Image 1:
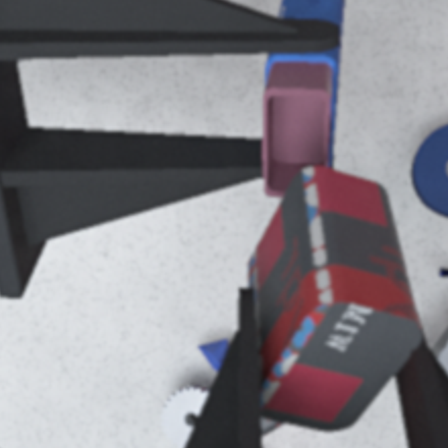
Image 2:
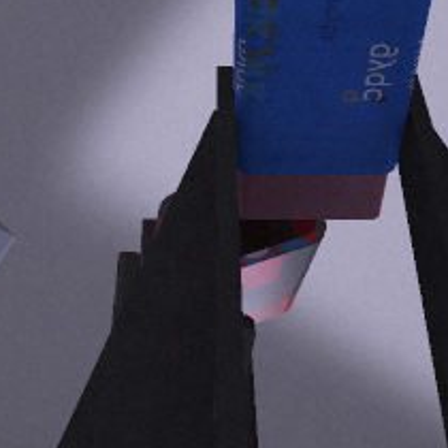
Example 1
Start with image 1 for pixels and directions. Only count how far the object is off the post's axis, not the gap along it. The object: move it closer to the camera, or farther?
Closer
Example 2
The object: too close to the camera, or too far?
Too far
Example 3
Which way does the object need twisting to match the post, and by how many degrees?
Counterclockwise, 22°
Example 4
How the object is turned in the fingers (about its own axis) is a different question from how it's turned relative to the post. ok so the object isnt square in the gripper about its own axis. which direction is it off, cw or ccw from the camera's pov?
cw
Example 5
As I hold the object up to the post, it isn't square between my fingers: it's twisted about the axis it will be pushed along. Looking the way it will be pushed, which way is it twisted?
Clockwise
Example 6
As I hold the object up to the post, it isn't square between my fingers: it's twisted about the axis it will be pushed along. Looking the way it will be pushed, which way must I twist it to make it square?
Counterclockwise
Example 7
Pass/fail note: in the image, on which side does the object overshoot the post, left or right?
Right
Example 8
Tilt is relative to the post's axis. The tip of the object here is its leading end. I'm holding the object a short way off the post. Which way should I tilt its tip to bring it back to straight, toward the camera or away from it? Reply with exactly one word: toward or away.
away
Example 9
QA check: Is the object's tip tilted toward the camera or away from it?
The tip is tilted 6° toward the camera.
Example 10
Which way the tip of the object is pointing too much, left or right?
It points too much to the left.
